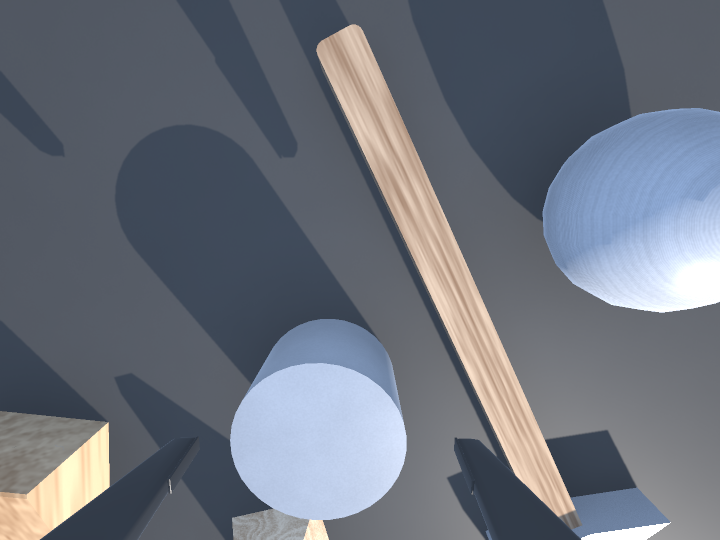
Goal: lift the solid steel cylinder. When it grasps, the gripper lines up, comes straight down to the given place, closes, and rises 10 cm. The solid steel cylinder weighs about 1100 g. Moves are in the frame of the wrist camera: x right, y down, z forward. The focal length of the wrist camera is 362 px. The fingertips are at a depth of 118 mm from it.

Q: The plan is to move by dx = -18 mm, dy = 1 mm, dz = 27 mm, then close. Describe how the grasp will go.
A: A finger hits the solid steel cylinder on the way in.
